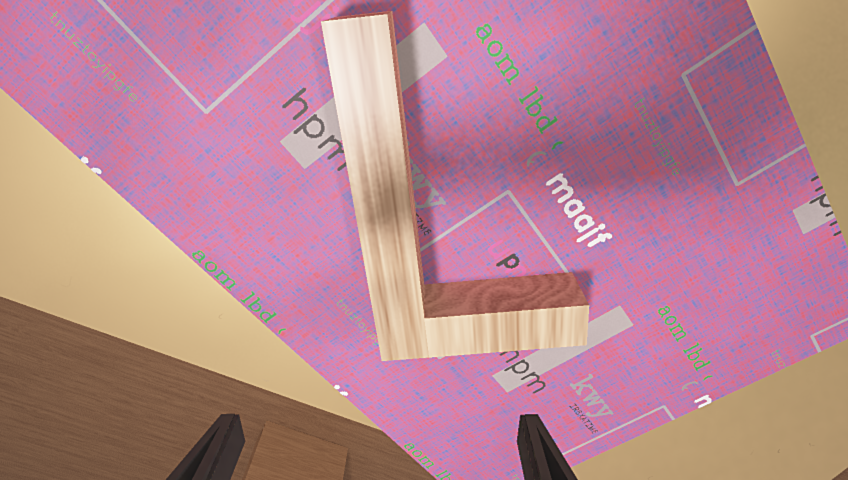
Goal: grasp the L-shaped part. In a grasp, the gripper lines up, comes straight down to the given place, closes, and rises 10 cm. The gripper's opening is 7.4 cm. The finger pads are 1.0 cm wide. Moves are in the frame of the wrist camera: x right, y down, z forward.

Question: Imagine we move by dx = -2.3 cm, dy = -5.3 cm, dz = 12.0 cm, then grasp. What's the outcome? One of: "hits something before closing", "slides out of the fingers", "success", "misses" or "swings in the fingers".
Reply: success

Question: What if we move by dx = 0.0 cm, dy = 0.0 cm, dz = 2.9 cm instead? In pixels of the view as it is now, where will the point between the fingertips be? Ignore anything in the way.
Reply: (388, 394)
